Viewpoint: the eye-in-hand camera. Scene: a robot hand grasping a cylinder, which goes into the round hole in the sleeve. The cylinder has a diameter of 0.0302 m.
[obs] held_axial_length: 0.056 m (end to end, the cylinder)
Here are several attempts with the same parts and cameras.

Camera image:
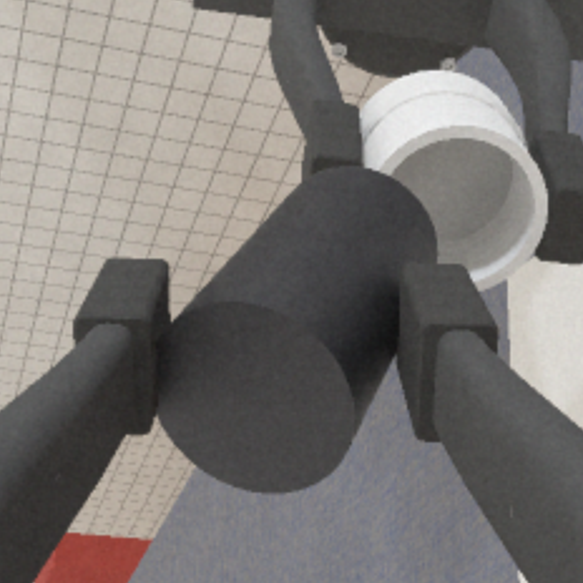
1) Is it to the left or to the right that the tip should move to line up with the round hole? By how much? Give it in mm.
Right, 19.6 mm

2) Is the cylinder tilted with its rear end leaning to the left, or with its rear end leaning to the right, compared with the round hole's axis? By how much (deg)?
Left, 18°

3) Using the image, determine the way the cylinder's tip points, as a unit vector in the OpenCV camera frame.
[0.34, -0.38, 0.86]

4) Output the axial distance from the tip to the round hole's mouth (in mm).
16.3 mm

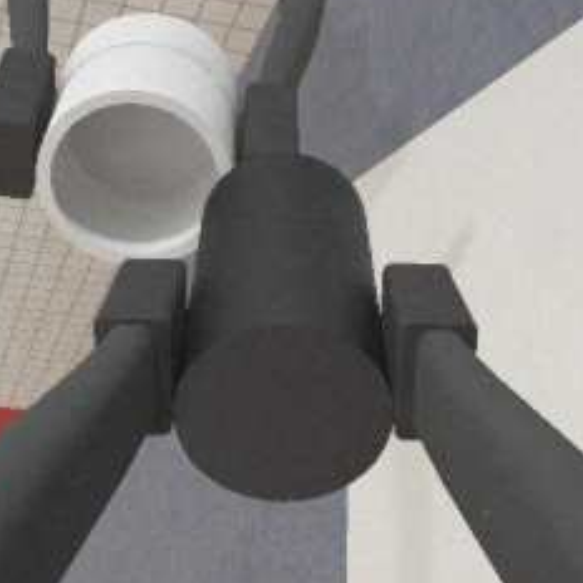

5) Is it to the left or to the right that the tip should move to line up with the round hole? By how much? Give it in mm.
Left, 27.6 mm

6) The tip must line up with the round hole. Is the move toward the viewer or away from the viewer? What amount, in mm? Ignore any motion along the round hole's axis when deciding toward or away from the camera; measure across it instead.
Toward, 5.9 mm

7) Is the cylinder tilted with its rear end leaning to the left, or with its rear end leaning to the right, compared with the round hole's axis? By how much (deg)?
Left, 2°

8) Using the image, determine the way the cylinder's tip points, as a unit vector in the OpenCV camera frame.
[0.03, -0.48, 0.88]

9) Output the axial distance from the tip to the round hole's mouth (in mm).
3.2 mm

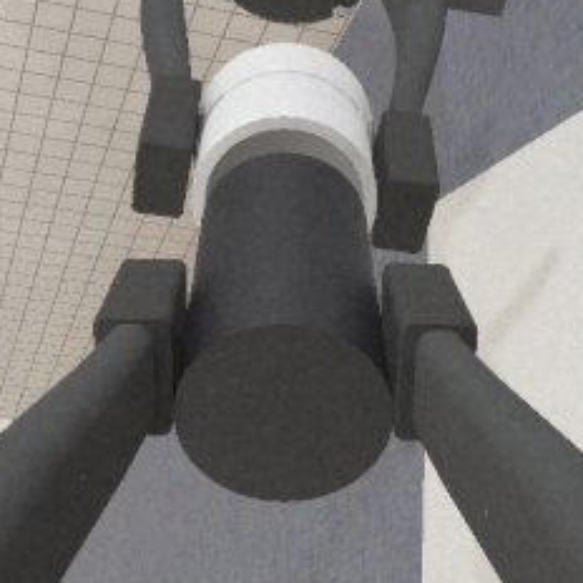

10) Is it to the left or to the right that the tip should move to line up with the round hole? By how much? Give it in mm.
0.0 mm

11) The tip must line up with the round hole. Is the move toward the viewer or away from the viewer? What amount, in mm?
0.0 mm

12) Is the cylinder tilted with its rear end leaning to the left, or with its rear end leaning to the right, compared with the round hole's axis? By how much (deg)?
0°

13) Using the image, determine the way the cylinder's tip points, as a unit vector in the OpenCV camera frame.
[0.03, -0.48, 0.88]

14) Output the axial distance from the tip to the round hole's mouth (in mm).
10.5 mm

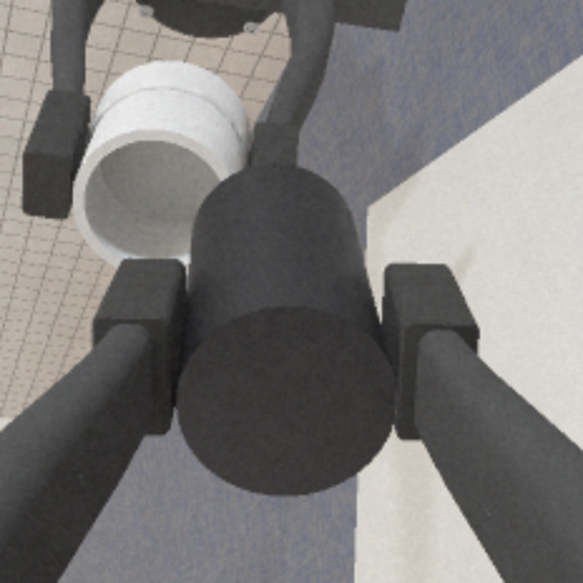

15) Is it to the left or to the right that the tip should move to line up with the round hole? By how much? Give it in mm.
Left, 24.0 mm

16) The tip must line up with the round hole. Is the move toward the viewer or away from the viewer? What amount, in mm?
Away, 11.9 mm

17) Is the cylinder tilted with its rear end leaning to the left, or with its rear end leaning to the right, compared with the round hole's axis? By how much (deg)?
Right, 2°

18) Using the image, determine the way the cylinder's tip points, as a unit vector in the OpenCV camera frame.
[-0.01, -0.40, 0.92]

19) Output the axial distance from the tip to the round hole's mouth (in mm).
30.7 mm

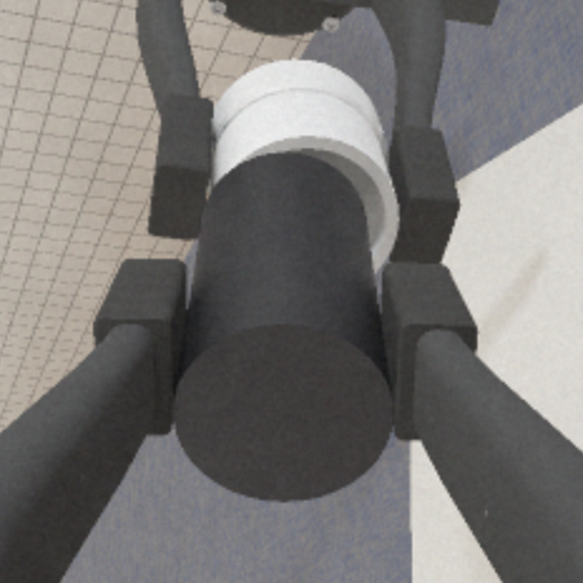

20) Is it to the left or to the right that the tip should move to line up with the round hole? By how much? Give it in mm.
Right, 4.0 mm

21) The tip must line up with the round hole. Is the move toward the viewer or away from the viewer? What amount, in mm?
Away, 2.8 mm

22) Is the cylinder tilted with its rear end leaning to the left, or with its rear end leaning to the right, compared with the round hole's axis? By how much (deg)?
Left, 3°

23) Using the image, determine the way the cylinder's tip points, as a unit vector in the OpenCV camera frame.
[0.03, -0.48, 0.88]

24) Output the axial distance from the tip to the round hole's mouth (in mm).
6.3 mm

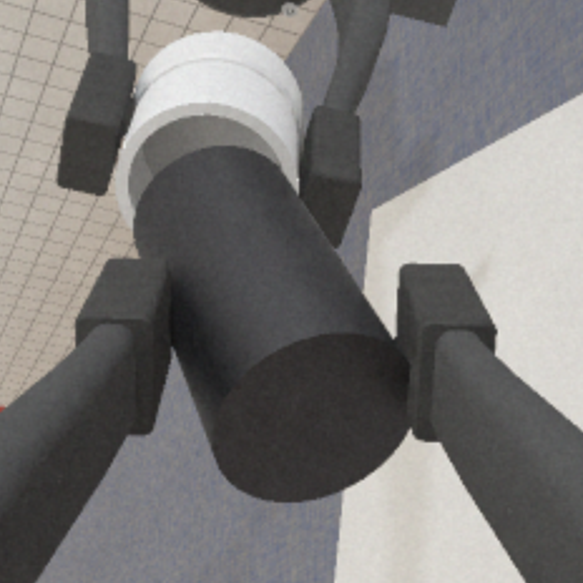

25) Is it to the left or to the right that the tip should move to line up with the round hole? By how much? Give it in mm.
Left, 2.4 mm

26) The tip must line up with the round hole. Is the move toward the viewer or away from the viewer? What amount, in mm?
Away, 1.0 mm

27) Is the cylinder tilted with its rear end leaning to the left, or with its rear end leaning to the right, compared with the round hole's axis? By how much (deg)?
Right, 18°

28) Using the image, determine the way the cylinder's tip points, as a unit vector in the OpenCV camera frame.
[-0.28, -0.52, 0.81]

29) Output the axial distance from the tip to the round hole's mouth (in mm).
14.8 mm

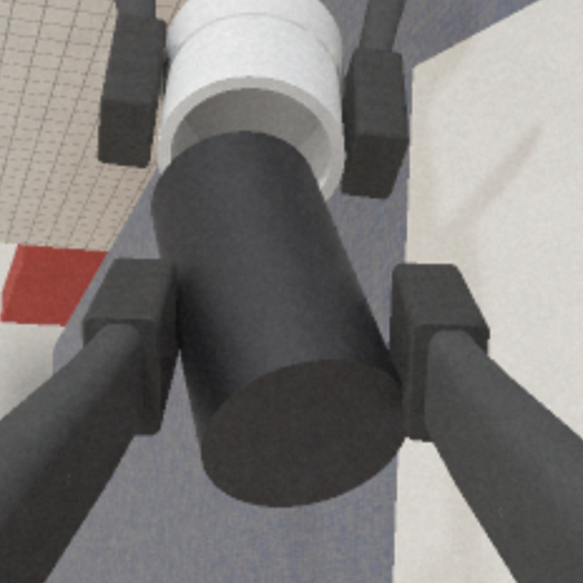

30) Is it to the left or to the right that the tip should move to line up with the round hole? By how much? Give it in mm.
Right, 2.7 mm

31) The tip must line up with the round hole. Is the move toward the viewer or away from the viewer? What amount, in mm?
Toward, 0.5 mm

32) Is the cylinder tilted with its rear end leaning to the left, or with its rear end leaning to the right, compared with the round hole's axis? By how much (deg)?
Right, 12°

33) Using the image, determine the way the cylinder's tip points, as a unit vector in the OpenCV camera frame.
[-0.19, -0.62, 0.76]

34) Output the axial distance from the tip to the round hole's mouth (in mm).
13.5 mm

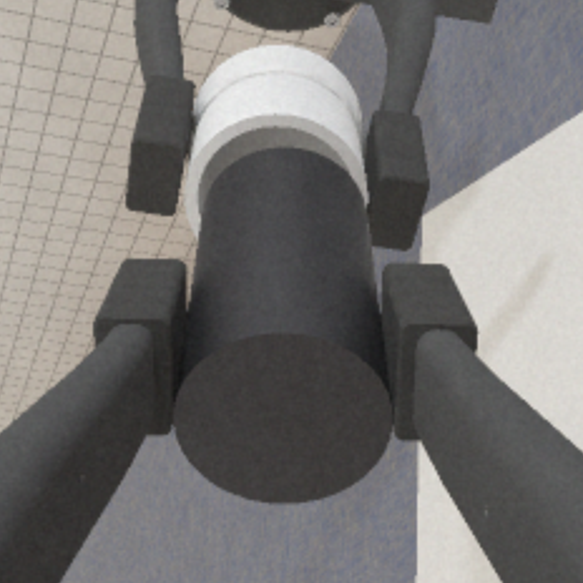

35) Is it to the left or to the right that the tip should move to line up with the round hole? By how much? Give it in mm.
Left, 1.6 mm

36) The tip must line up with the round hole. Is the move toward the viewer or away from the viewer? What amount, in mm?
Away, 1.8 mm

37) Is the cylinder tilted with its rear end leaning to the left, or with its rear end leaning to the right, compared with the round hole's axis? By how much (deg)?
0°

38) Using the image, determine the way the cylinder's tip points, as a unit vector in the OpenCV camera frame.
[0.03, -0.51, 0.86]

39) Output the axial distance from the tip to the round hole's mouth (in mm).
13.3 mm
